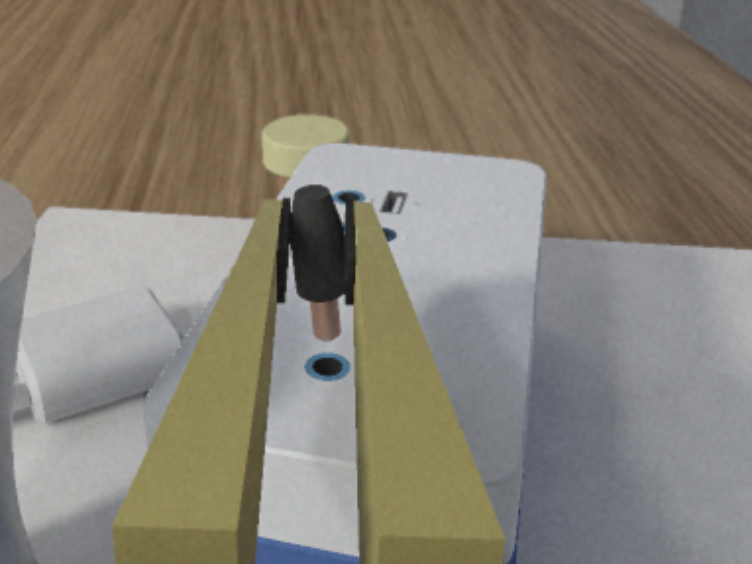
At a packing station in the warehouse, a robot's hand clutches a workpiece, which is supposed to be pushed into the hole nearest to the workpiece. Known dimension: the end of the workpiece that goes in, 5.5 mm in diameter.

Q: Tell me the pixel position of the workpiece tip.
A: (327, 335)

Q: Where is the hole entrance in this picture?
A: (327, 366)

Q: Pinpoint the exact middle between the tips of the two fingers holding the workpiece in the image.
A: (317, 221)

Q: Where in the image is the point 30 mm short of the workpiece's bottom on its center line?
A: (312, 199)

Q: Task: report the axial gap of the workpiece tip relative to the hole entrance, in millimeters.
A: 8.1 mm

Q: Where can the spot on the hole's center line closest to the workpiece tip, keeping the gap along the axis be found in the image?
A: (327, 332)

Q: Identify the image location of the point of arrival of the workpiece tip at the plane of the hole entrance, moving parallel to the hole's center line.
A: (327, 369)

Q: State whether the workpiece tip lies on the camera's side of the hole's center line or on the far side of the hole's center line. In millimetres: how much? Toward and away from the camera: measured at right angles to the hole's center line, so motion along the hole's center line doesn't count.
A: Camera's side, 0.9 mm

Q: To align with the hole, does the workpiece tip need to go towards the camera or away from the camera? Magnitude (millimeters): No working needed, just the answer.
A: Away, 0.9 mm

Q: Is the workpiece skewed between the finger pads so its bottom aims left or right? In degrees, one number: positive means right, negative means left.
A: 7

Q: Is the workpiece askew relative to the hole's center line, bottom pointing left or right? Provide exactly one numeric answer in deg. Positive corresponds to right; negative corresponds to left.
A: 5

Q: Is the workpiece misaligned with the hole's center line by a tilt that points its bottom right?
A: Yes
